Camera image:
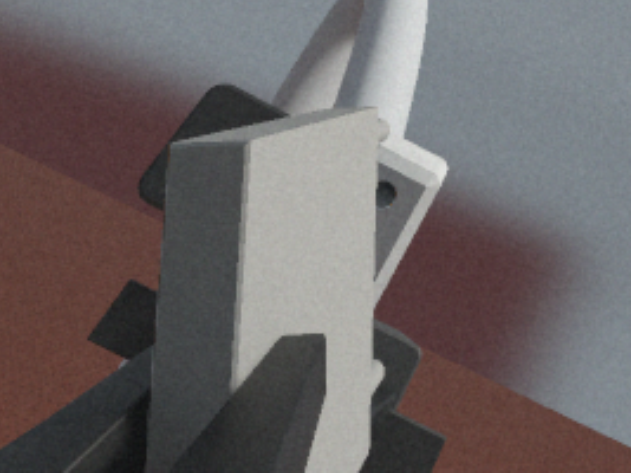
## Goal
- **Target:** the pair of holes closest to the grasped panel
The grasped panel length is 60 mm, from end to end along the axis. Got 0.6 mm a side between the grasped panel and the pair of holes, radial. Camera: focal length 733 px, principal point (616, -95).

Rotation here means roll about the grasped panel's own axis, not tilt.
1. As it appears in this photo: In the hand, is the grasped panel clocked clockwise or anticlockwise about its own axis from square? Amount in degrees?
0°
